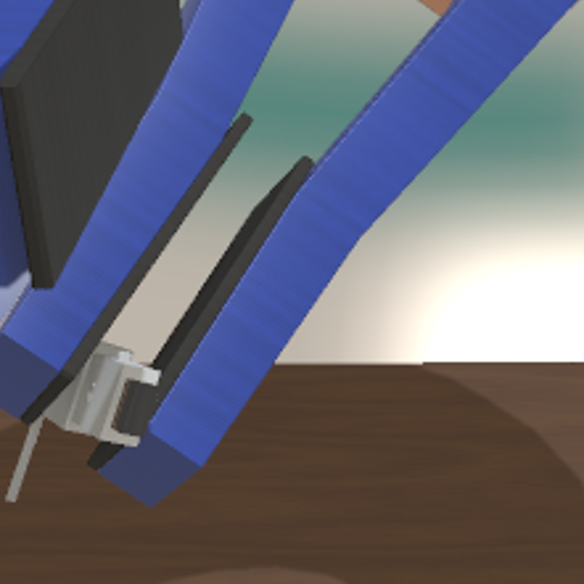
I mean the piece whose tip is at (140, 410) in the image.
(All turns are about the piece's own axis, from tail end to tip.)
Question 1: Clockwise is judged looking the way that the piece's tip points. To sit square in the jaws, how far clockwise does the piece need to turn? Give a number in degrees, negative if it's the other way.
-19

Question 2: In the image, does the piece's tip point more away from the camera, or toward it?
toward

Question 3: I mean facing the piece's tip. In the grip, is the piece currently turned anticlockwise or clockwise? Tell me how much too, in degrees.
anticlockwise, 19°

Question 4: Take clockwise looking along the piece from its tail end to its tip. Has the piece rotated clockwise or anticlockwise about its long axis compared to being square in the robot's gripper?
clockwise
